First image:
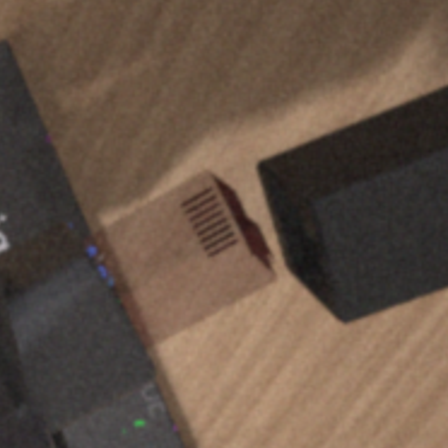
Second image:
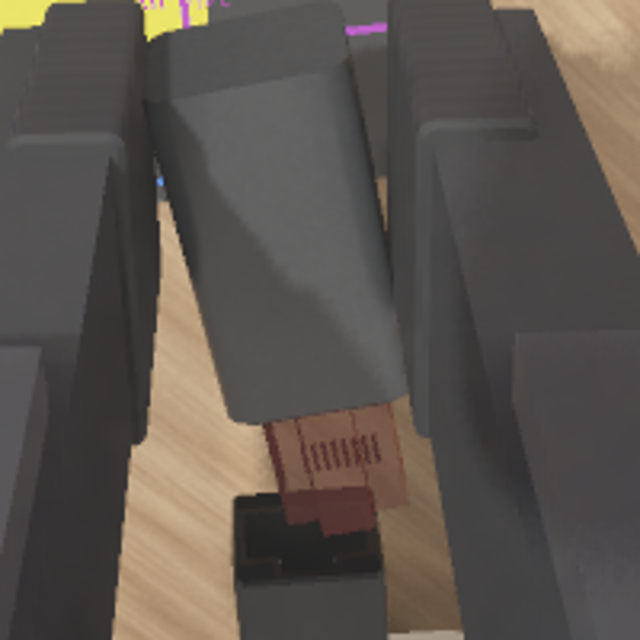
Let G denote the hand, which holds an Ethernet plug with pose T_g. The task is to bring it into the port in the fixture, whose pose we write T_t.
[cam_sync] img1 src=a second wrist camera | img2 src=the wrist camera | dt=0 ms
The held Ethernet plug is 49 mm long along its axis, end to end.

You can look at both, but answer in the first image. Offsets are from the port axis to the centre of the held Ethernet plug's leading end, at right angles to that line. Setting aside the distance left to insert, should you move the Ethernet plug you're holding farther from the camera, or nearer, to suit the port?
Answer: Farther
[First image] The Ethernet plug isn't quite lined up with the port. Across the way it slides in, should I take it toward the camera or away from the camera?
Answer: away
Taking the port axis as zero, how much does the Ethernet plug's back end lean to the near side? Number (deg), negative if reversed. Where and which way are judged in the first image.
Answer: -1
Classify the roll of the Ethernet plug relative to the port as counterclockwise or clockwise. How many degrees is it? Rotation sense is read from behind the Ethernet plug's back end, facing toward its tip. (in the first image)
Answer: Clockwise, 1°
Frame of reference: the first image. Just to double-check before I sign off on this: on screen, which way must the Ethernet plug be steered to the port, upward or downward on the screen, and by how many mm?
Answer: Downward, 3.7 mm
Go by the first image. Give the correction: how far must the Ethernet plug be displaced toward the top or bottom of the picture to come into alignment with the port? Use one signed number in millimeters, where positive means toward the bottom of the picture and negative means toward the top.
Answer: +3.7 mm
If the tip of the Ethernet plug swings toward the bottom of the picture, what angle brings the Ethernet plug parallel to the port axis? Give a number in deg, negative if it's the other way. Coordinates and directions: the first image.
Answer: 8
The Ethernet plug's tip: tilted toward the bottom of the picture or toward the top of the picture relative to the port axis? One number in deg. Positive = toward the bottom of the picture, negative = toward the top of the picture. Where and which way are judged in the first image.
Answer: -8
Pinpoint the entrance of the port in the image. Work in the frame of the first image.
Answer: [296, 241]
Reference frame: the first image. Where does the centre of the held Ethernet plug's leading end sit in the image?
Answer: [243, 223]
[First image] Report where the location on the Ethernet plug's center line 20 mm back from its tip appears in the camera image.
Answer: [70, 318]
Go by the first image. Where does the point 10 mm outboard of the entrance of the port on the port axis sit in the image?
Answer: [201, 277]
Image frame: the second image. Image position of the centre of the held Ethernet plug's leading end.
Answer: [346, 493]
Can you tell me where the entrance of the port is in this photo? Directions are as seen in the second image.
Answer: [305, 532]
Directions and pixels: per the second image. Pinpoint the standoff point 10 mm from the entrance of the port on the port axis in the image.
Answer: [299, 449]
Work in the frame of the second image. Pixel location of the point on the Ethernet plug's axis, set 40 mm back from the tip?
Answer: [264, 142]
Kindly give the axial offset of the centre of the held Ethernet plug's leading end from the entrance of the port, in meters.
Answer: 0.0044 m
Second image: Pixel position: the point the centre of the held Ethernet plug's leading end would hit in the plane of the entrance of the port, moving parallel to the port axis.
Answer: [349, 529]
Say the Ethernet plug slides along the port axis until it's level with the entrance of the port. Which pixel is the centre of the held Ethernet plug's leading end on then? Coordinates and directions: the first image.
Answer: [286, 206]
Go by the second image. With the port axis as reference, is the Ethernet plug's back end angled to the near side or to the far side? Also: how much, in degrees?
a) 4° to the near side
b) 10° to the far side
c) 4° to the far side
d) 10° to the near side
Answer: a
